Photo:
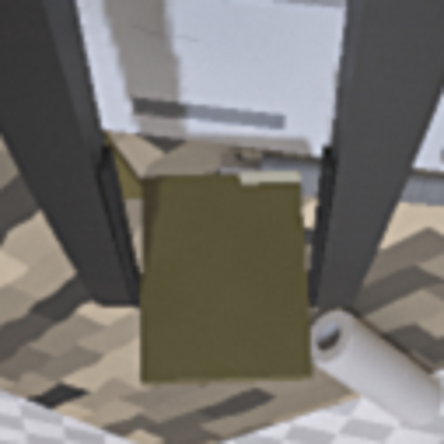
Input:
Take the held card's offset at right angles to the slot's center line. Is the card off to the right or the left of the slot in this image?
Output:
The right
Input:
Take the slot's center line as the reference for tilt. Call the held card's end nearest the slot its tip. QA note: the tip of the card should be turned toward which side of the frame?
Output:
Right
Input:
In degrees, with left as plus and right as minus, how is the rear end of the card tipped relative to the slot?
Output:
-12°
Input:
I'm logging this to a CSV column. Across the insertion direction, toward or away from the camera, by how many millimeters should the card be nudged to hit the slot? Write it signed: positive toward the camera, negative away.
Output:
-3.4
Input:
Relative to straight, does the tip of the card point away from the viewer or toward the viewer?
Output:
toward
